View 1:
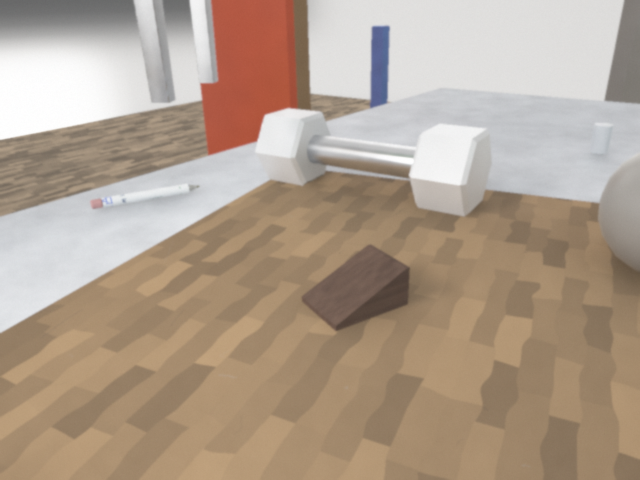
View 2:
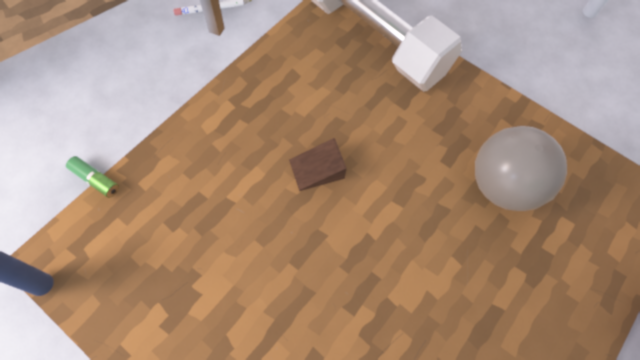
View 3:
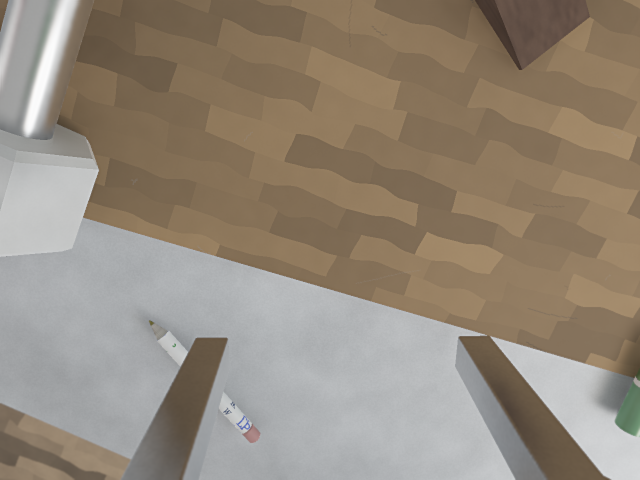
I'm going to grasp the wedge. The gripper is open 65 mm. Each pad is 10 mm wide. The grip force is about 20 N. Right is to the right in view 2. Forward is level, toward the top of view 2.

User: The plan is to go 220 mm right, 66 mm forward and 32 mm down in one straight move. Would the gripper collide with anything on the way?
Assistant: No
